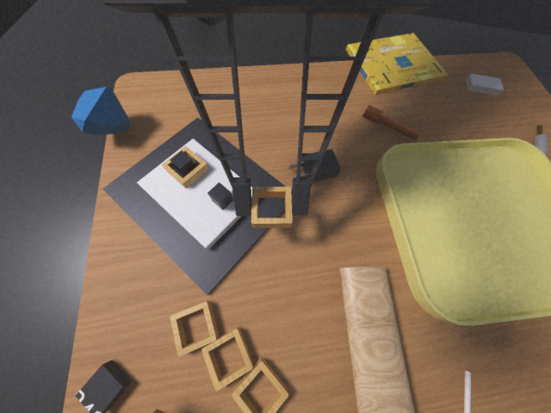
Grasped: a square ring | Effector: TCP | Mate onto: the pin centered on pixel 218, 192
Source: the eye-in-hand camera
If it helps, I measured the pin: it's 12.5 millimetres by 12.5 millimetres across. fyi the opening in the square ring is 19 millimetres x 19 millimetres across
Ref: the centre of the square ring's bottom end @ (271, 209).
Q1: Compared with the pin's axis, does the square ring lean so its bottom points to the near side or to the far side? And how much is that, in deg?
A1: near side, 2 degrees

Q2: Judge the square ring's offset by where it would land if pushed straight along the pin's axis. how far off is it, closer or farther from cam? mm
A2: closer, 26.9 mm

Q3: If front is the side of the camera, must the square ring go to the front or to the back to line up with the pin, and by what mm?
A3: To the back, 26.9 mm.

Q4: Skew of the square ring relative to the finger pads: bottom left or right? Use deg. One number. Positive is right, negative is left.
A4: 0

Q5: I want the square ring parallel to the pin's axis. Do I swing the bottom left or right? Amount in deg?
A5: left, 2 degrees

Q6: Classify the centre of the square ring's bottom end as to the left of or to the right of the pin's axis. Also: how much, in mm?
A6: right, 34.3 mm

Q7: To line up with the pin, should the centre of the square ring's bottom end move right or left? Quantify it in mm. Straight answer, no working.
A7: left, 34.3 mm
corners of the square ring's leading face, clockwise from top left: (253, 193), (289, 192), (291, 227), (252, 228)
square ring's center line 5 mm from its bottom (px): (271, 207)
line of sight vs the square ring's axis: 22 degrees
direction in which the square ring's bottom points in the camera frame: [-0.01, 0.38, 0.92]
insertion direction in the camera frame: [-0.05, 0.35, 0.93]
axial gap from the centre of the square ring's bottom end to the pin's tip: 9.4 mm
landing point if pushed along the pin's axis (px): (271, 214)
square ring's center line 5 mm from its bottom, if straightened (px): (272, 207)
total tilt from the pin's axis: 3 degrees
